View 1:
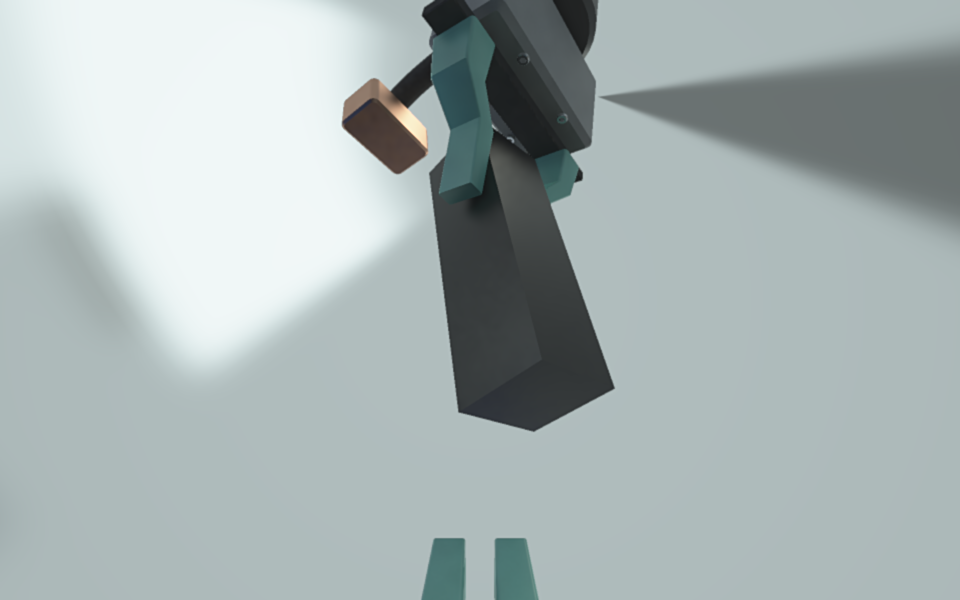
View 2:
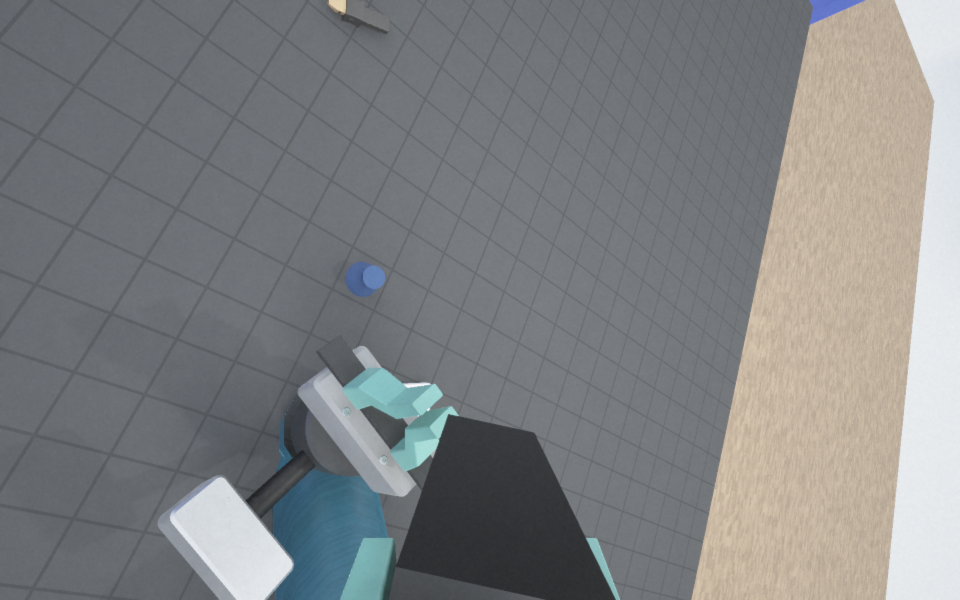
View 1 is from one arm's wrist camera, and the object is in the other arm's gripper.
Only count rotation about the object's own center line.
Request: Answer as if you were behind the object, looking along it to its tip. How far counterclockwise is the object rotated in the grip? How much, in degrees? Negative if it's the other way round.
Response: -12

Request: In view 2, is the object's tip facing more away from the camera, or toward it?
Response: Away

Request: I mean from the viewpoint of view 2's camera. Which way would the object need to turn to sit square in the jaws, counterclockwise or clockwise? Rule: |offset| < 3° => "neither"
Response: Counterclockwise
